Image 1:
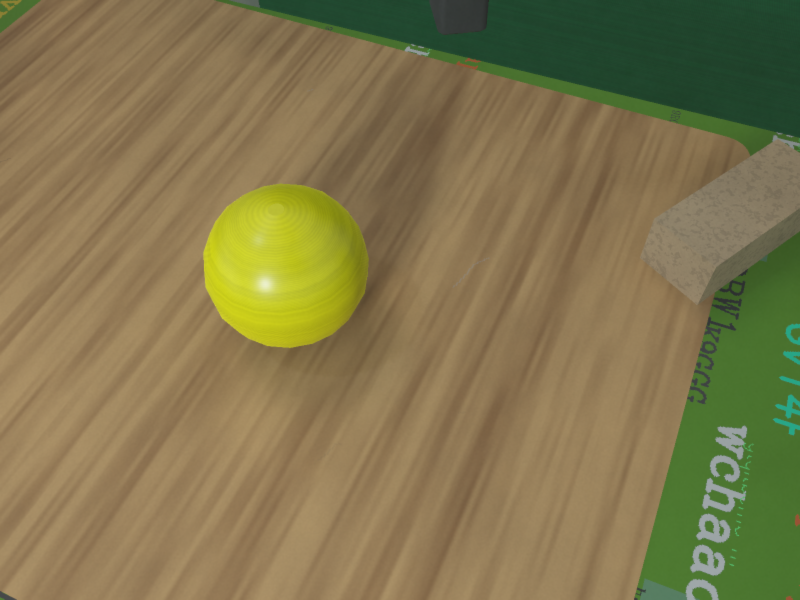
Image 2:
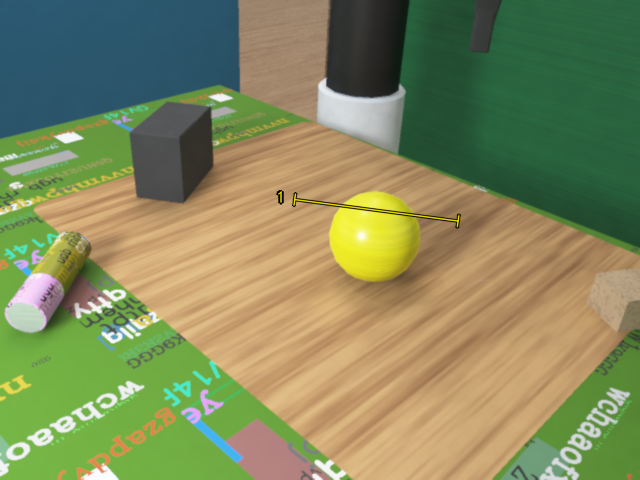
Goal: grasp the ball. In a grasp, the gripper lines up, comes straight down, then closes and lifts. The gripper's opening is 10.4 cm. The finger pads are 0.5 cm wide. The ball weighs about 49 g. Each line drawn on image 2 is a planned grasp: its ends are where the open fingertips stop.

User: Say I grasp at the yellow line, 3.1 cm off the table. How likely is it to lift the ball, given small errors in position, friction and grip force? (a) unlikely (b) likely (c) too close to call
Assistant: a

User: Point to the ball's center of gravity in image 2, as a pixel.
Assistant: (374, 236)
